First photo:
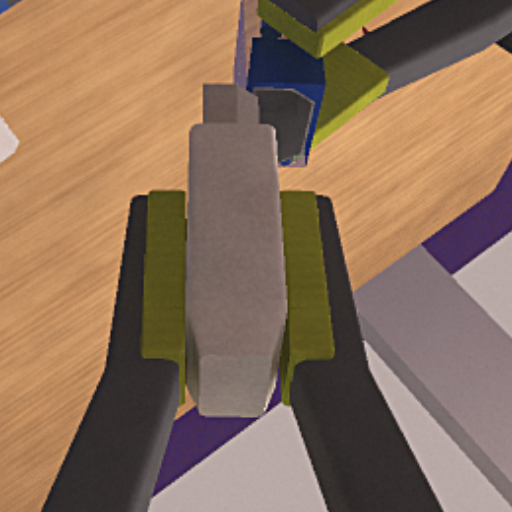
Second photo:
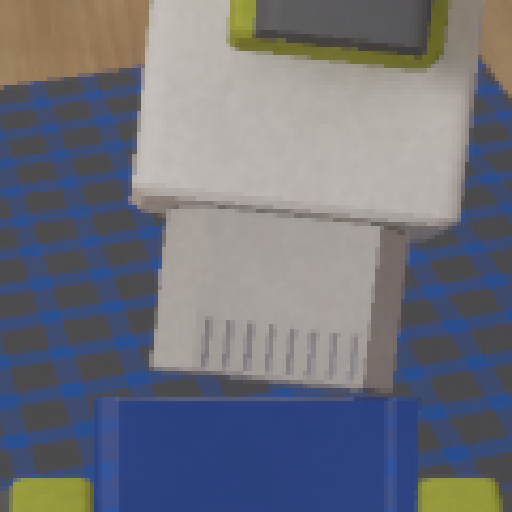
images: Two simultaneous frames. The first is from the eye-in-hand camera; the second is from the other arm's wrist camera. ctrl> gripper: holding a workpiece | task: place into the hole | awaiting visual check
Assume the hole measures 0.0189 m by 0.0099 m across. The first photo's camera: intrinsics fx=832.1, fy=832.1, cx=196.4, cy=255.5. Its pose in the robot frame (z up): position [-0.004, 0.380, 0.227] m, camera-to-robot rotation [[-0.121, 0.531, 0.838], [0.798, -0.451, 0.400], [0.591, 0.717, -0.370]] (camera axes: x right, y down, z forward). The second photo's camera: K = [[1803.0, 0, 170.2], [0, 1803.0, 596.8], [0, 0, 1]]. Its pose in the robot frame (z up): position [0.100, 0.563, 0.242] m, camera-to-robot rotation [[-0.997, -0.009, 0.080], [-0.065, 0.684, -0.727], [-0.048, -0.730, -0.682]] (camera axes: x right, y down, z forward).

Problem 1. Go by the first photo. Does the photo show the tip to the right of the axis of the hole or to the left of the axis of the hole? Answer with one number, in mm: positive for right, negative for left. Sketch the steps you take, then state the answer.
Tip at x=229, y=124, hole at x=278, y=127
Gap along the axis ≈ 1.1 mm
Pushed straight in, it lands at x=228, y=119
Its miss has a component of 48.9 px left
Scale that way ≈ 5.76 px/mm
Offset = 48.9 / 5.76 = 8.5 mm
So: -8.5

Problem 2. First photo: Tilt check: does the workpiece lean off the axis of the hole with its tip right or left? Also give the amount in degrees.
0 degrees

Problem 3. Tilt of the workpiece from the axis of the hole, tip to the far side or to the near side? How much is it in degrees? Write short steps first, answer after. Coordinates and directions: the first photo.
If it were straight, the workpiece would be seen about 49° from end-on
It's seen about 43° from end-on
Its tail end leans 49 - 43 = 6° to the near side, so its tip points to the far side
So: far side, 6 degrees

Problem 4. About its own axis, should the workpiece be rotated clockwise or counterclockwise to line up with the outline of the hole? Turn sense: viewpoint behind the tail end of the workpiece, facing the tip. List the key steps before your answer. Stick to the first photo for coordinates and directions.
Across its tip, its midline runs from x=202, y=123 to x=255, y=124
Matched to the hole, that would run from x=202, y=123 to x=255, y=125
So it's rolled about 2° counterclockwise
So: clockwise

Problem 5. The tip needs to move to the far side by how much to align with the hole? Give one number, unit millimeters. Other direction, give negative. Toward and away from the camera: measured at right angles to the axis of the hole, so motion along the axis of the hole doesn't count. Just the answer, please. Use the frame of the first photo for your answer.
+3.0
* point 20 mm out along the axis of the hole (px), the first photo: x=285, y=221
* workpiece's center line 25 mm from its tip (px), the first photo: x=231, y=235
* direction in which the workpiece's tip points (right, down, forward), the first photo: [0.01, -0.78, 0.62]
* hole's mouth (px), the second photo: x=252, y=397
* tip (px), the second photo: x=270, y=382
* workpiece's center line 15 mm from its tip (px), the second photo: x=292, y=181
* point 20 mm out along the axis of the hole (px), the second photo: x=253, y=108
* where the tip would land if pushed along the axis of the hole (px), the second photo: x=270, y=396
